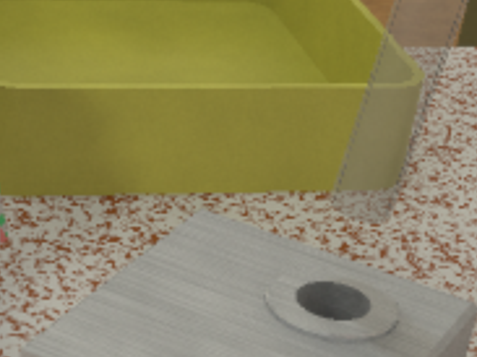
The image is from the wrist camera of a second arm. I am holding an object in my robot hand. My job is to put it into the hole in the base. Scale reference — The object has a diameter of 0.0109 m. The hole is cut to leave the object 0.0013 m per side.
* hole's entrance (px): (333, 300)
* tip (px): (360, 206)
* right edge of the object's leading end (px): (390, 215)
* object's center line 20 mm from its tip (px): (396, 101)
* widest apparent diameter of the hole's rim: 77 px
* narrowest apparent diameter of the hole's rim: 37 px
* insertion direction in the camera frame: [-0.09, 0.77, 0.63]
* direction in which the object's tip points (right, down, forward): [-0.19, 0.73, 0.66]
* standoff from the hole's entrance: 15.3 mm
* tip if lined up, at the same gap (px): (349, 222)
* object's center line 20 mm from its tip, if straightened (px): (383, 97)
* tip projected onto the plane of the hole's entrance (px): (343, 284)
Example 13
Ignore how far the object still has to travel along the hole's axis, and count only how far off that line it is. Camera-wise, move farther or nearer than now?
Nearer
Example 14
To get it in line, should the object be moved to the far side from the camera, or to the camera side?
To the camera side, 6.6 mm.
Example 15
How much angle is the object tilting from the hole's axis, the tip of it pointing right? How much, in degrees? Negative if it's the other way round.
-6
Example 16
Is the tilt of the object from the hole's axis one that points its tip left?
yes
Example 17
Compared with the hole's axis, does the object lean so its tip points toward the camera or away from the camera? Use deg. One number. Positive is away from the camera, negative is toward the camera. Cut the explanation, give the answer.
1
